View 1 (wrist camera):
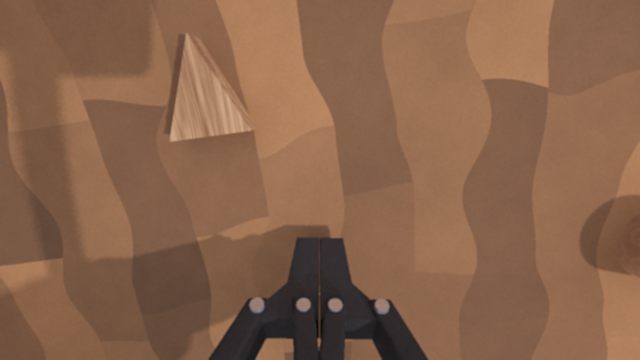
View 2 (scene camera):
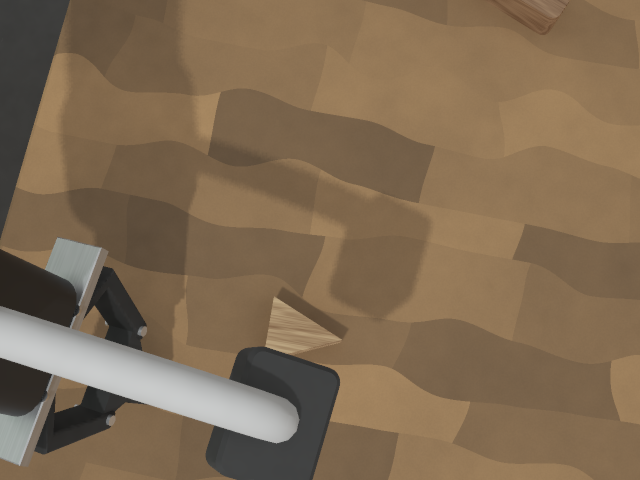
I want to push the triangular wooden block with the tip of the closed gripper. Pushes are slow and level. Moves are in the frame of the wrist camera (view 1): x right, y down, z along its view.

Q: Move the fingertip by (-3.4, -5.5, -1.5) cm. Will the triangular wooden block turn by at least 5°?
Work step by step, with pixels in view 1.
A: The push goes from (319, 247) to (230, 108).
In view 1, it goes mostly up.
The center of mass is at (208, 103).
The push's line passes right of the center of mass.
Pushing up, right of the center of mass, turns it counterclockwise.
Answer: Yes
